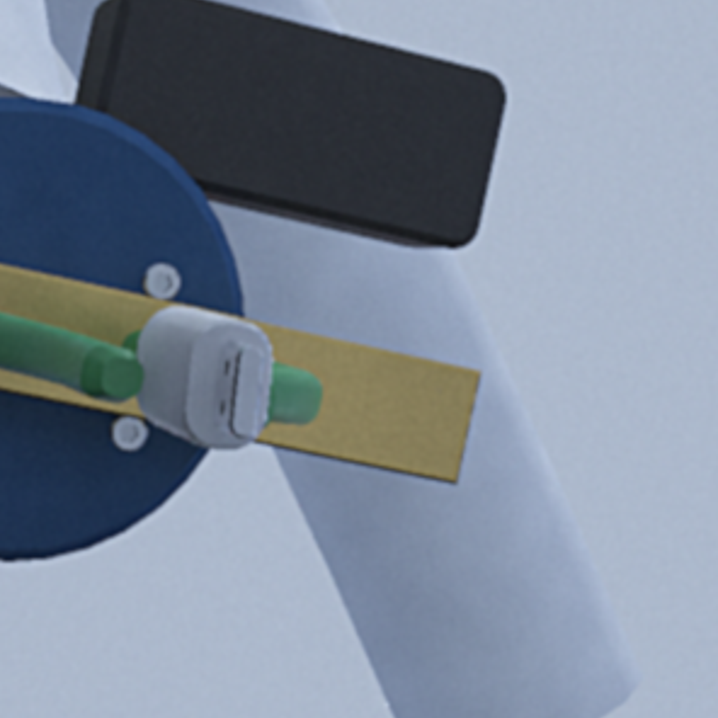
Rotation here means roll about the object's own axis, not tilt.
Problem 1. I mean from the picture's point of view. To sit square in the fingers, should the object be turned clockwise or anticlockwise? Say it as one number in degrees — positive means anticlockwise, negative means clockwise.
-6.4
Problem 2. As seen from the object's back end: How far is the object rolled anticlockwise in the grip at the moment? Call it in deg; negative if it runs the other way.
-6.4
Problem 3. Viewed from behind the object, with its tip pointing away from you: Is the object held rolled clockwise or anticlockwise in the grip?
Clockwise
